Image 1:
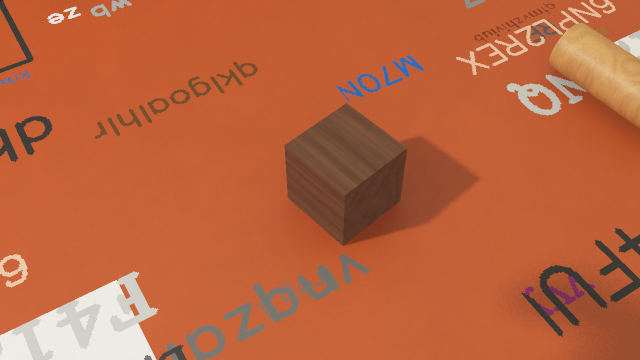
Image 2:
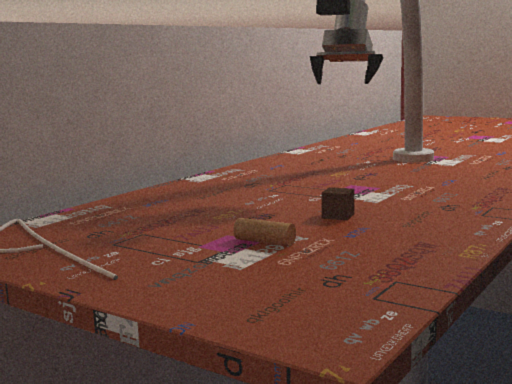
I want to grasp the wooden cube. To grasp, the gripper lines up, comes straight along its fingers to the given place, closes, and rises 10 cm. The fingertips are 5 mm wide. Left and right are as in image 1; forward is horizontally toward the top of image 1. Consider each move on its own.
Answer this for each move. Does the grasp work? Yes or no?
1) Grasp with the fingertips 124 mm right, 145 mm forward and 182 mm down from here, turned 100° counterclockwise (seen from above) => No
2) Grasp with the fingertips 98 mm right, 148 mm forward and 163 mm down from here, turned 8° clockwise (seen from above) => Yes
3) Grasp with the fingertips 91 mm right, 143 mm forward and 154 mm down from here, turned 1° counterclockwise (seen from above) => Yes
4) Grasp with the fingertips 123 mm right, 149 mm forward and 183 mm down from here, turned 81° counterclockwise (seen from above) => No
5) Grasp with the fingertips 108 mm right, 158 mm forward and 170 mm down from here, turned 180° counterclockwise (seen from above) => Yes
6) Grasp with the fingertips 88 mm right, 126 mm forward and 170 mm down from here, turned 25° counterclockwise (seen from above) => No
